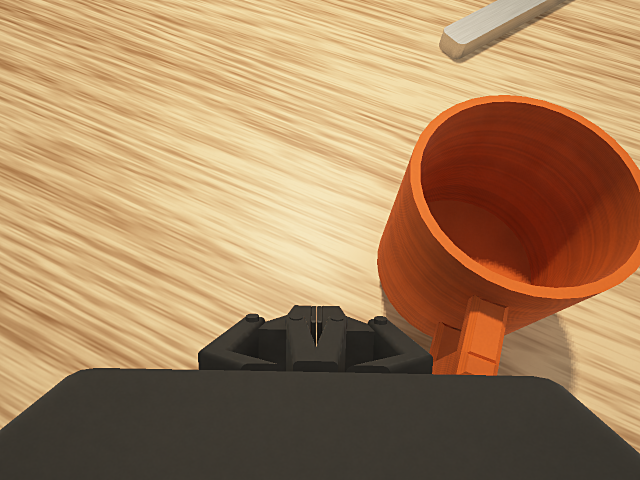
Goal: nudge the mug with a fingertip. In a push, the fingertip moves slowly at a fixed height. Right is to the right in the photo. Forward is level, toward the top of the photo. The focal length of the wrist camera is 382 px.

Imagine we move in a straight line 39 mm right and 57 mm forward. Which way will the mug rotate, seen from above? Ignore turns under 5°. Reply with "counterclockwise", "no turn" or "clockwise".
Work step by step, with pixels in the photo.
The push goes from (316, 330) to (399, 209).
In the photo, it goes mostly up.
The center of mass is at (475, 250).
The push's line passes left of the center of mass.
Pushing up, left of the center of mass, turns it clockwise.
Answer: clockwise
